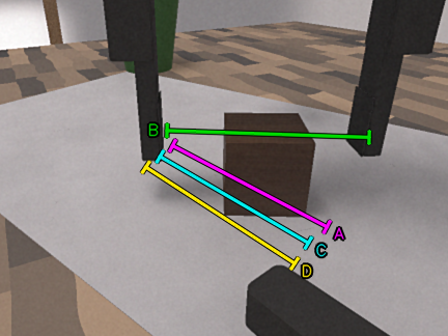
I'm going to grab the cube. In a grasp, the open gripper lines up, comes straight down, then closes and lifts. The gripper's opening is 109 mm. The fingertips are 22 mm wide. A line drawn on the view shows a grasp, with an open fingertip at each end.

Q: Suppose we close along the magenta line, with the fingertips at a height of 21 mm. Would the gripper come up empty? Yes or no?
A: Yes
